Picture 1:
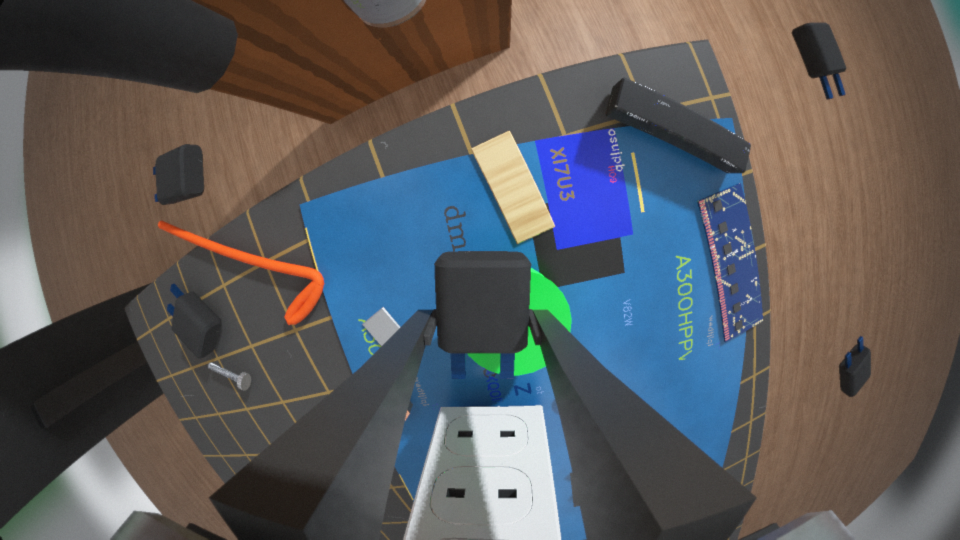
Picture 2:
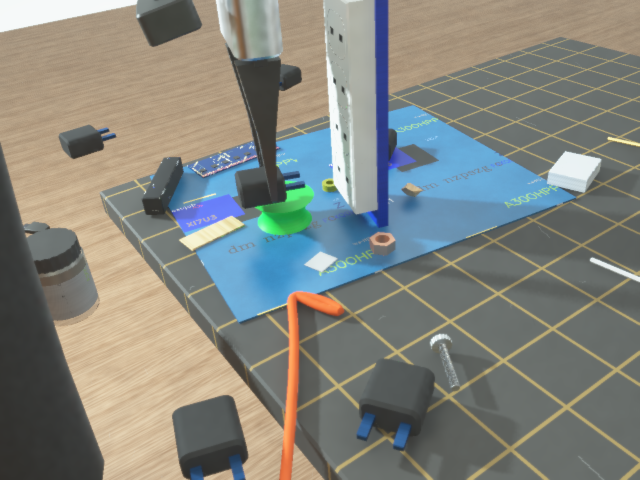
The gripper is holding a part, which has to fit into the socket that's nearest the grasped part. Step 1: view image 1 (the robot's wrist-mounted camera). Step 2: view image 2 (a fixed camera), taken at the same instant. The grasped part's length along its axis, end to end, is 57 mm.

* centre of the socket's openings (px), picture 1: (486, 434)
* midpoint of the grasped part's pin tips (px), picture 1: (482, 377)
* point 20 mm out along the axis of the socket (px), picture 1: (484, 403)
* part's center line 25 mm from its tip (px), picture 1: (482, 328)
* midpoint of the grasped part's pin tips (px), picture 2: (302, 179)
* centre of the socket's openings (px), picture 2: (342, 174)
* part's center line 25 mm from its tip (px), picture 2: (274, 183)
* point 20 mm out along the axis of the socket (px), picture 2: (321, 178)
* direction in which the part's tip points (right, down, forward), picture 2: [0.97, -0.19, 0.18]
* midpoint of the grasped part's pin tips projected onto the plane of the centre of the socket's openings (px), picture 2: (342, 170)
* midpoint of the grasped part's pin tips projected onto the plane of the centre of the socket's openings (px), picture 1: (486, 438)

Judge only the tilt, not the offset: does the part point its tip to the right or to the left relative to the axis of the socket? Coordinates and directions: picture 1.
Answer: left

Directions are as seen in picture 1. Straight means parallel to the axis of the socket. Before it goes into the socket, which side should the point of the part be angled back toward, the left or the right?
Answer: It should be angled back toward the right.

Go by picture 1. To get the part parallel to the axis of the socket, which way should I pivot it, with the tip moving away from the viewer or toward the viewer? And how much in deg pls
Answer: 0°

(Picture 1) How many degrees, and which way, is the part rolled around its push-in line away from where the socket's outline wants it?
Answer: 3° counterclockwise.

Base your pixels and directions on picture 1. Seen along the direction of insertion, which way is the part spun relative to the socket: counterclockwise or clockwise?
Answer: It's spun counterclockwise.

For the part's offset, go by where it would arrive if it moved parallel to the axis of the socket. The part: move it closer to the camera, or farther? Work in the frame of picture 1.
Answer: Farther

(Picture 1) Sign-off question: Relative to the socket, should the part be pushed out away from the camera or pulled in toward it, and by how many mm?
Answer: Out away from the camera, 3.5 mm

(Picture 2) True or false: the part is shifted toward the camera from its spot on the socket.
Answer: True

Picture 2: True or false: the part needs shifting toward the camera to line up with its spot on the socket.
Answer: False

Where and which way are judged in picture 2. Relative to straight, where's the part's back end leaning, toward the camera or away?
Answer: It's leaning away from the camera.
